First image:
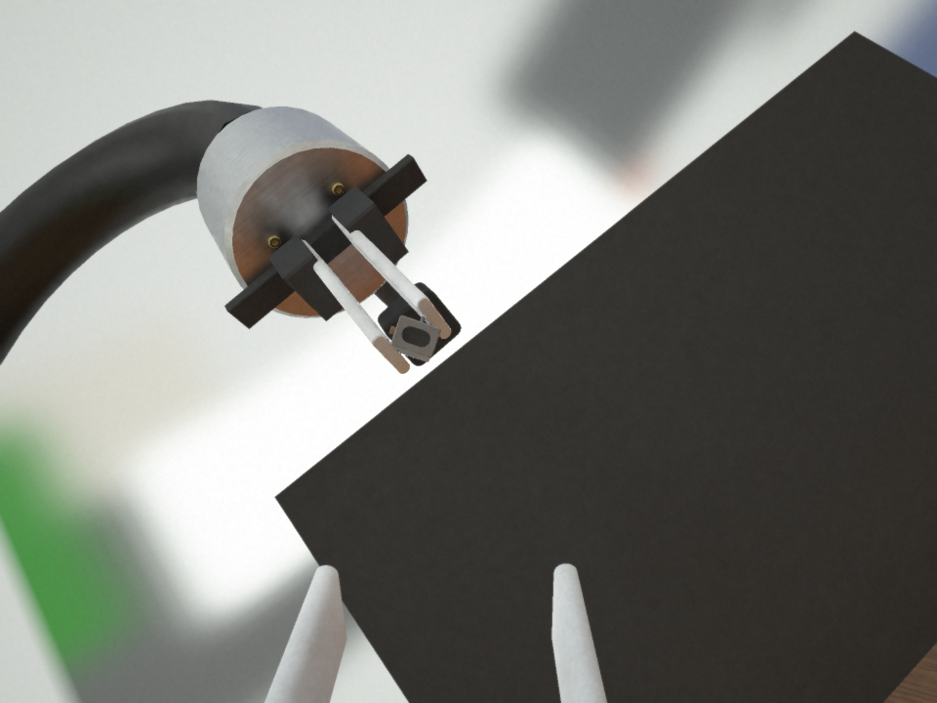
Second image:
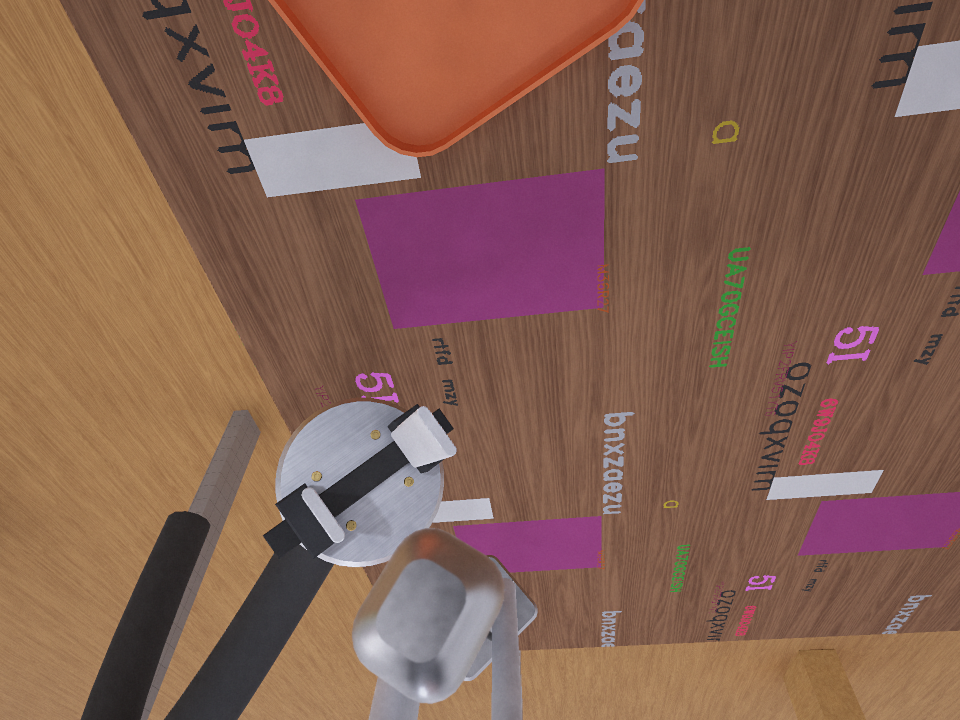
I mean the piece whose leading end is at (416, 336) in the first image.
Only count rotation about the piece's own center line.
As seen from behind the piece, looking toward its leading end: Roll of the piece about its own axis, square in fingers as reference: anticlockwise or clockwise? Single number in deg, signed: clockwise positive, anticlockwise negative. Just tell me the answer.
+30

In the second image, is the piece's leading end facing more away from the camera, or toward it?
away
